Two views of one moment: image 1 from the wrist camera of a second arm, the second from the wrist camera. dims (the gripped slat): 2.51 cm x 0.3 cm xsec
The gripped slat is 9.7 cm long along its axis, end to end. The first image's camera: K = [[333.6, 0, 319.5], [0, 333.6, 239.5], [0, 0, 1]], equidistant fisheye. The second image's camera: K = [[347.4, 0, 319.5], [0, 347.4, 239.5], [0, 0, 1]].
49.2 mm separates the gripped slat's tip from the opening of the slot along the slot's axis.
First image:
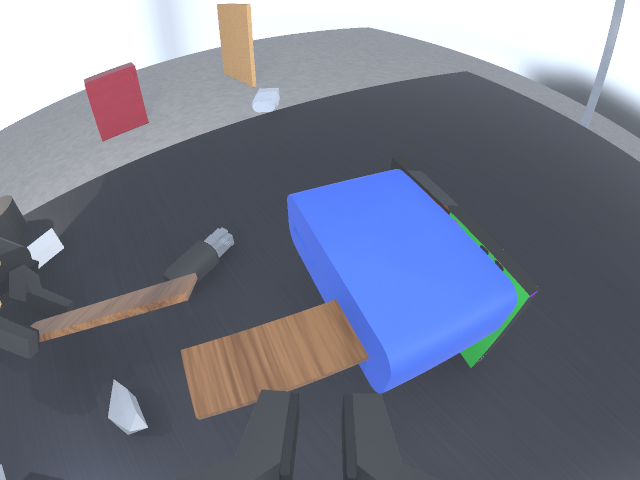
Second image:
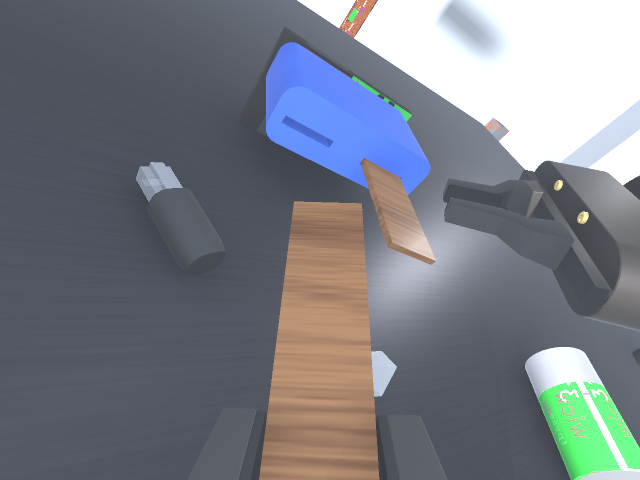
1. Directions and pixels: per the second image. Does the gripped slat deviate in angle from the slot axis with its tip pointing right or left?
Right
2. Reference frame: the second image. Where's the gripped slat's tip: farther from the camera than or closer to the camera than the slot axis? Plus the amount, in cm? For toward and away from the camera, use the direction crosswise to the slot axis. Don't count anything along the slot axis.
Farther, 0.27 cm
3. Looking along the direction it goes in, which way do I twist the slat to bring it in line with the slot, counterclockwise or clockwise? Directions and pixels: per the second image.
Twist it 33° clockwise.
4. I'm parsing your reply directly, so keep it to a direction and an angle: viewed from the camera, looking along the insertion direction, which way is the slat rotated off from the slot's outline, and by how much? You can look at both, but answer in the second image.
counterclockwise 33°
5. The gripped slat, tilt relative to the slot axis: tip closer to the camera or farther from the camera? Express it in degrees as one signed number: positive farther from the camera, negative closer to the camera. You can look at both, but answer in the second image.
-1
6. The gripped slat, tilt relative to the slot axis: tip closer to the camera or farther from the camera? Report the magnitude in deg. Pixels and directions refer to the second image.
Closer, 1°
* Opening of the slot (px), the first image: [303, 243]
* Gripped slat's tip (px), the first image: [192, 285]
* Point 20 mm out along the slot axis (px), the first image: [258, 257]
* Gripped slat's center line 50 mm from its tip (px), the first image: [92, 315]
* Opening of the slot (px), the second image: [308, 132]
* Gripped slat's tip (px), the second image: [327, 205]
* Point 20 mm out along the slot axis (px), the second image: [312, 156]
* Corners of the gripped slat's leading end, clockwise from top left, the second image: [294, 201], [361, 203], [361, 208], [294, 206]
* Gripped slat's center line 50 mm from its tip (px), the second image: [323, 328]
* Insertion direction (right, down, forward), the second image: [-0.10, -0.72, 0.68]
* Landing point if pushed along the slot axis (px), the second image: [315, 136]
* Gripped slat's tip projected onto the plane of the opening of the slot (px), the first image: [306, 250]
